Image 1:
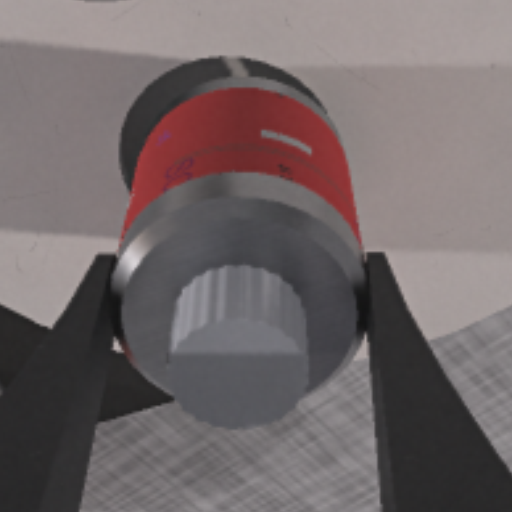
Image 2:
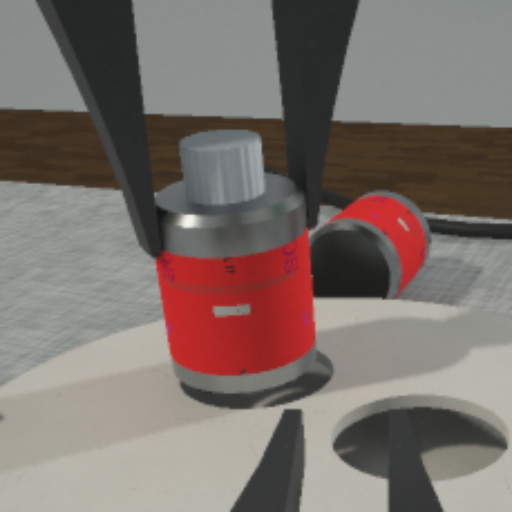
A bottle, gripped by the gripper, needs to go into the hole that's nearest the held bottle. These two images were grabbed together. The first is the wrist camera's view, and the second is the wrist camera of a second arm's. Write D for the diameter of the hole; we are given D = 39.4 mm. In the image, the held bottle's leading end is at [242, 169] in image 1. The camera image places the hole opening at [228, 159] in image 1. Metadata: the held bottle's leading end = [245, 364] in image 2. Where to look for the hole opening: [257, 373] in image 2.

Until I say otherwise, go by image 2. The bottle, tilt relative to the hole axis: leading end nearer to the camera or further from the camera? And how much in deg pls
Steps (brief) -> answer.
Leading end at [245, 364]
50 mm back along its center line: [223, 169]
If it were straight, that would be at [224, 166]
The difference has a component of 2.3 px nearer to the camera
At about 1.02 px/mm, that's 2.3 / 1.02 = 2.3 mm
Its back end leans asin(2.3 / 50) = 3° that way, so its leading end points further from the camera
So: Further, 3°

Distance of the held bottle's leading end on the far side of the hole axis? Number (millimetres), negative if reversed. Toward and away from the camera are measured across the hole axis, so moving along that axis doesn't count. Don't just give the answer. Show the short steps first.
Image 2: leading end at [245, 364], hole at [257, 373]
Image 1: leading end at [242, 169], hole at [228, 159]
Let g be the gap along the axis, d the offset away from image 2's camera, and s the offset to the right in image 2
s ≈ -2.6 mm
In image 2 it looks 2.4 mm out along the axis: 0.91 g + 0.42 d = 2.4
In image 1 it looks 1.5 mm out along the axis: 0.49 g + 0.85 d - 0.18 s = 1.5
Solving: g = 2.8 mm, d = -0.4 mm
So: -0.4

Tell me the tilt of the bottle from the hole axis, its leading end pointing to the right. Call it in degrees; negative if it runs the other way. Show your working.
Leading end at [245, 364]
50 mm back along its center line: [223, 169]
If it were straight, that would be at [224, 166]
The difference has a component of 1.9 px to the left
At about 4.41 px/mm, that's 1.9 / 4.41 = 0.4 mm
Its back end leans asin(0.4 / 50) = 0° that way
So: 0

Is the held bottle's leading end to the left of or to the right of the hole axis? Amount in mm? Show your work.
Leading end at [245, 364], hole at [257, 373]
Gap along the axis ≈ 3.0 mm
Pushed straight in, it lands at [246, 375]
Its miss has a component of 10.4 px to the left
Scale that way ≈ 3.94 px/mm
Offset = 10.4 / 3.94 = 2.6 mm
So: Left, 2.6 mm
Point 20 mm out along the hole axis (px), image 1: [222, 220]
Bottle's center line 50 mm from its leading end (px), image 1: [238, 344]
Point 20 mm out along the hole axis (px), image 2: [249, 299]
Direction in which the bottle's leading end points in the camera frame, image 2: [0.06, 0.86, 0.50]
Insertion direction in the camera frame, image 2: [0.05, 0.88, 0.46]
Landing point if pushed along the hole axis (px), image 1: [243, 161]
